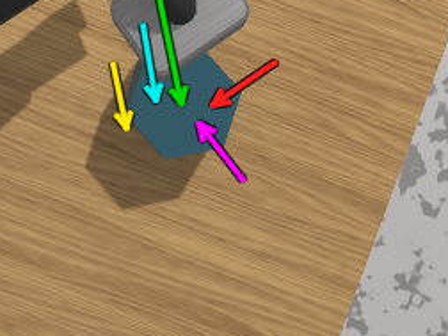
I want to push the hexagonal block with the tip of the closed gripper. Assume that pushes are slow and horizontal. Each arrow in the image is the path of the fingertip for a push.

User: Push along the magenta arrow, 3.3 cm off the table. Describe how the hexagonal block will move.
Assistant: It slides along with almost no turn.
